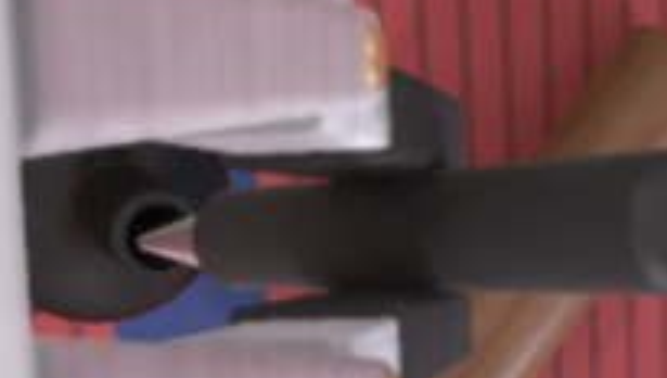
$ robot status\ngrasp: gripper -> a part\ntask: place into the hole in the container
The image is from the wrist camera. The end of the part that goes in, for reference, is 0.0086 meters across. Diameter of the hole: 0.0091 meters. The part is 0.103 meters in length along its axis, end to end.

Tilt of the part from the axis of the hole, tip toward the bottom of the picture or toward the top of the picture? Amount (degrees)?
down, 10 degrees

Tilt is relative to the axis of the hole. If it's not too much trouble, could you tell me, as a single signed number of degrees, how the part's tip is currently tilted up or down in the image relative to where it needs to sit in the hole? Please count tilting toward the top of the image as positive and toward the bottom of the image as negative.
-10°

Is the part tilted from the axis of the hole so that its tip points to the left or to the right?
left

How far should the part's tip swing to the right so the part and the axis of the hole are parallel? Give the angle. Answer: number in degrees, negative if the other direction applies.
+12

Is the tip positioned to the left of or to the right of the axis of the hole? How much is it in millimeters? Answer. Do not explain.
left, 3 mm

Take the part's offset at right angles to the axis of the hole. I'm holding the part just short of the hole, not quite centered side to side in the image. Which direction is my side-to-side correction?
Rightward.
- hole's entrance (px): (159, 237)
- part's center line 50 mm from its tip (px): (340, 235)
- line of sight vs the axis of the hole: 16 degrees
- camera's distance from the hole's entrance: 21.2 cm
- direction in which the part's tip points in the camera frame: [-0.58, -0.07, 0.81]
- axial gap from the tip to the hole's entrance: 4 mm
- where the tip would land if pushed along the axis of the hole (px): (137, 237)
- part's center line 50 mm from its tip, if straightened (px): (252, 327)
